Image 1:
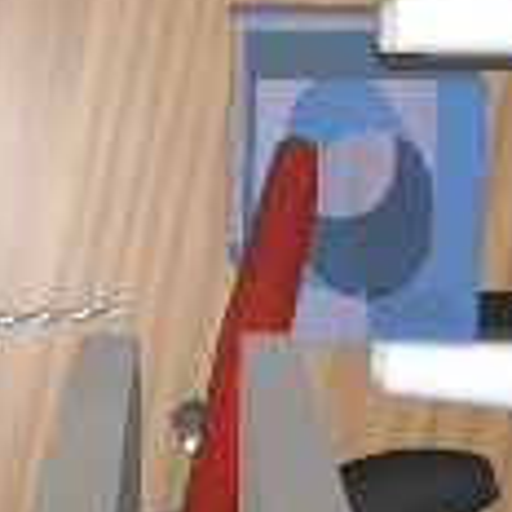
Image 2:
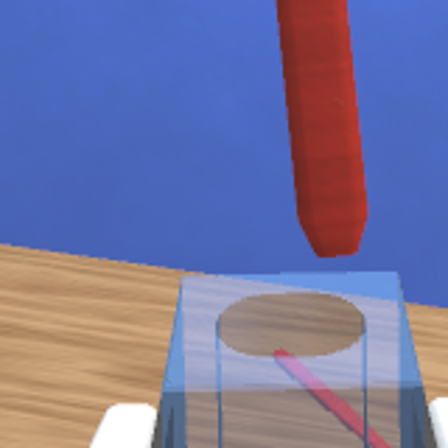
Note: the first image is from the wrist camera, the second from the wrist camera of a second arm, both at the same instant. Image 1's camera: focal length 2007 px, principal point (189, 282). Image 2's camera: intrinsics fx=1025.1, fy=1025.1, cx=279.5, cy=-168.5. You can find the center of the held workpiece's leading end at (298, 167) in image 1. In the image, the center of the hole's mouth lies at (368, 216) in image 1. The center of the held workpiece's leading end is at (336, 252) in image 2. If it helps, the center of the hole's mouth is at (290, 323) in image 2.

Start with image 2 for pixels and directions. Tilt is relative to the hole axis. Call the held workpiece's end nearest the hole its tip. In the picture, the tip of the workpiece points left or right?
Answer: right
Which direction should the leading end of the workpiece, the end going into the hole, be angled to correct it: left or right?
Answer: left
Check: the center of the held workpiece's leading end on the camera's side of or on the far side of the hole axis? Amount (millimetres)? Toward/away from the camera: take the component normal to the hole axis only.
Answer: far side, 7 mm
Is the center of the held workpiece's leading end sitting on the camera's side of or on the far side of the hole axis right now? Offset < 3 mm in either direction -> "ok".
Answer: far side
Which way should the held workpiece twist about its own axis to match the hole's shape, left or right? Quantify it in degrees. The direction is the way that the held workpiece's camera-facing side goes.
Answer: 0 degrees
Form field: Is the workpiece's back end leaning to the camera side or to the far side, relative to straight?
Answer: The back end leans 7° to the far side.
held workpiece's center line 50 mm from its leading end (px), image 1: (248, 368)
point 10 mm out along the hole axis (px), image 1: (378, 240)
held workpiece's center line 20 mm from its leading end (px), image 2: (318, 75)
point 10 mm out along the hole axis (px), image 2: (288, 233)
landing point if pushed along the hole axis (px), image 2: (337, 287)
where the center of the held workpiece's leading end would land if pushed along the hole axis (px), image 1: (295, 158)
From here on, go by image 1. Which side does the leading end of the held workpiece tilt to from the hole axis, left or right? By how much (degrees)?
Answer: right, 7 degrees
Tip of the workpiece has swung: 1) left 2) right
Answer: 2
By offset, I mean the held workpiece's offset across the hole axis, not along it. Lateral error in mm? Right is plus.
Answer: -7 mm
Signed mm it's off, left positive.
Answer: 7 mm
